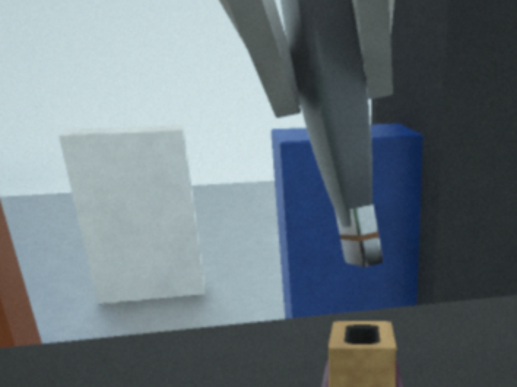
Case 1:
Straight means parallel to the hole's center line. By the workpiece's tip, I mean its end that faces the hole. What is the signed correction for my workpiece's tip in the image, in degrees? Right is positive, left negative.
-11°
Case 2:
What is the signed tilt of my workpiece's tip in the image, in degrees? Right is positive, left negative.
11°
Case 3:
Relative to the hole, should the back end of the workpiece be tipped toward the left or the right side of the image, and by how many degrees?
Toward the right side, 11 degrees
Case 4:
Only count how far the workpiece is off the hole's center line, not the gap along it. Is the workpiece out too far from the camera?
No
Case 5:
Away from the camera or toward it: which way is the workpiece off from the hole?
toward
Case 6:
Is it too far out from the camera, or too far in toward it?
Too far in toward the camera, 7.6 mm.
